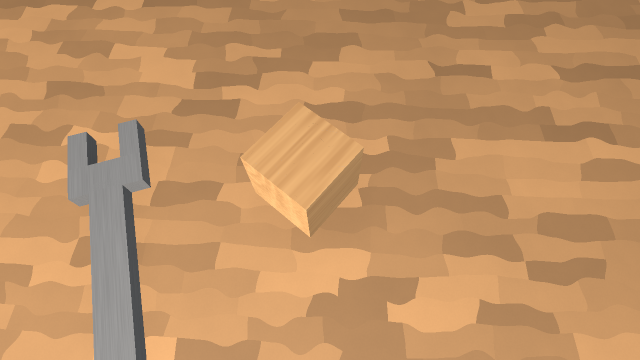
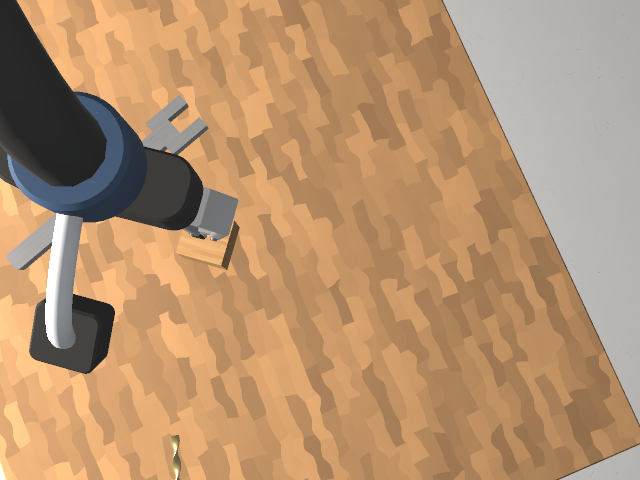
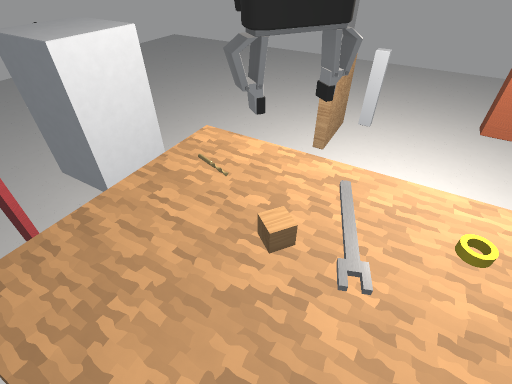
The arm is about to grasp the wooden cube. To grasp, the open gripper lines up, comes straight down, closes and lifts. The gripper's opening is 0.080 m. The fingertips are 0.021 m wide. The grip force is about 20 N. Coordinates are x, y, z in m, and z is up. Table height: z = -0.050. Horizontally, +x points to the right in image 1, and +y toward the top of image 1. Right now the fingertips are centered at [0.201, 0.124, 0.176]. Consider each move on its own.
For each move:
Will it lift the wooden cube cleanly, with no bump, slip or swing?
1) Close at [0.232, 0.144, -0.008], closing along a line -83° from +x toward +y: No.
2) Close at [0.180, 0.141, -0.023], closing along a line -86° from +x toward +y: No.
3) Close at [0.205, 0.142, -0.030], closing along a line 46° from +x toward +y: Yes.
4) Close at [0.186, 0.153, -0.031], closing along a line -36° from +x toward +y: No.
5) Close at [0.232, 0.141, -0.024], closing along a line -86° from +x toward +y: No.
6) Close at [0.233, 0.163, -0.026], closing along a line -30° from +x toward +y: No.
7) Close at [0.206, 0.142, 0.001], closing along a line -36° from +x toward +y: No.
